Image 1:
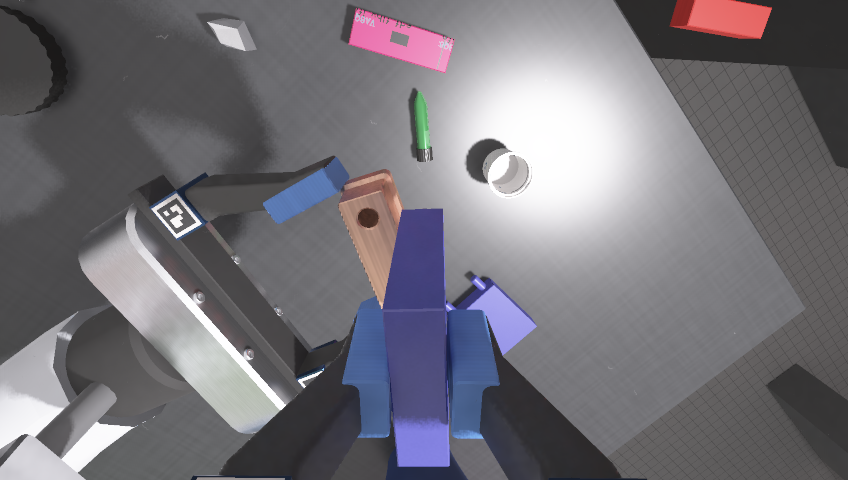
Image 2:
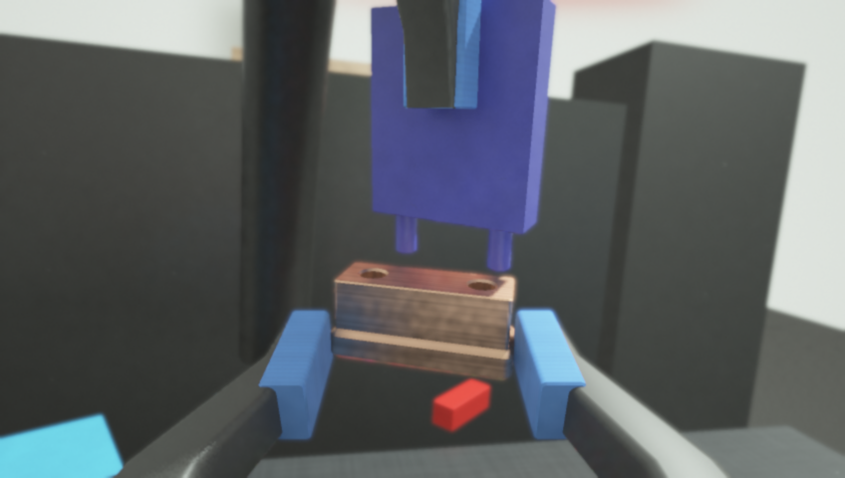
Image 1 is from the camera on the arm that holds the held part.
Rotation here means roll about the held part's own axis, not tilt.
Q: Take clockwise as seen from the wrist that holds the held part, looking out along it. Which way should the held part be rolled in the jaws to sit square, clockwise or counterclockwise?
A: Clockwise
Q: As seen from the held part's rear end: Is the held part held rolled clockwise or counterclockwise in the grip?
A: Counterclockwise
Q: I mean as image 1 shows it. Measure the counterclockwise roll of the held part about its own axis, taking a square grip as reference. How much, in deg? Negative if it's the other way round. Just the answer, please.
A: 3
